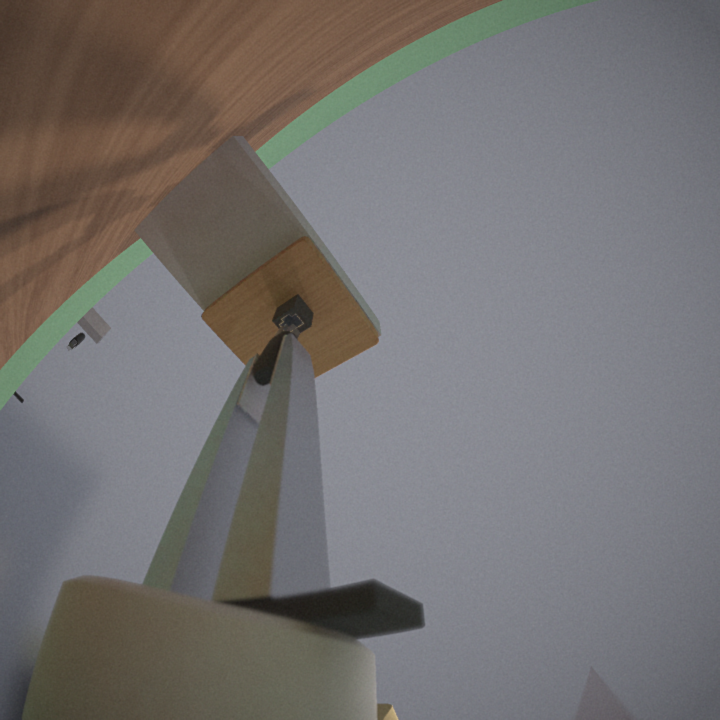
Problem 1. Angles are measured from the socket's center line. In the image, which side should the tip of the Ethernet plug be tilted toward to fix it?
Left
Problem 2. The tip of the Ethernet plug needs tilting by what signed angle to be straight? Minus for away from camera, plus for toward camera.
+8°
